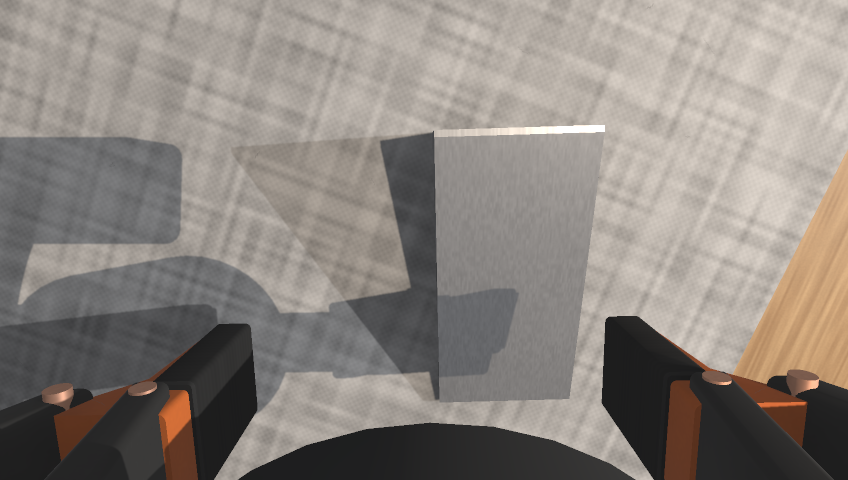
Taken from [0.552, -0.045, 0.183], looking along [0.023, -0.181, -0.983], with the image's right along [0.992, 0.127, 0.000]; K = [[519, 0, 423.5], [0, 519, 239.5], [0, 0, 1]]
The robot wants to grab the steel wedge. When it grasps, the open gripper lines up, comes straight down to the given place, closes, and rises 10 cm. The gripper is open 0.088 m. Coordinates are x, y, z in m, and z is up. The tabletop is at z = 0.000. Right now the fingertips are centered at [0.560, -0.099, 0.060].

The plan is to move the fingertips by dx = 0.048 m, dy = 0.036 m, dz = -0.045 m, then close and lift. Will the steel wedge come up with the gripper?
No

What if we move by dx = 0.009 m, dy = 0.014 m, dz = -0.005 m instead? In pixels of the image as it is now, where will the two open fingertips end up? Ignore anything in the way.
[298, 315] and [641, 309]

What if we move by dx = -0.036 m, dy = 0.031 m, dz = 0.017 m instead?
[67, 244] and [489, 235]

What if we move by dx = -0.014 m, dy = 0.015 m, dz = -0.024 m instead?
[237, 278] and [537, 272]

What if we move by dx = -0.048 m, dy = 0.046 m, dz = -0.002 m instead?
[67, 159] and [436, 151]

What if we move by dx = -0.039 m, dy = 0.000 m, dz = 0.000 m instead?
[98, 349] and [448, 342]

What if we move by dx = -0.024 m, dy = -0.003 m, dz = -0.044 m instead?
[226, 311] and [487, 306]

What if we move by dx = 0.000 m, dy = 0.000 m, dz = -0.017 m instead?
[274, 341] and [582, 335]
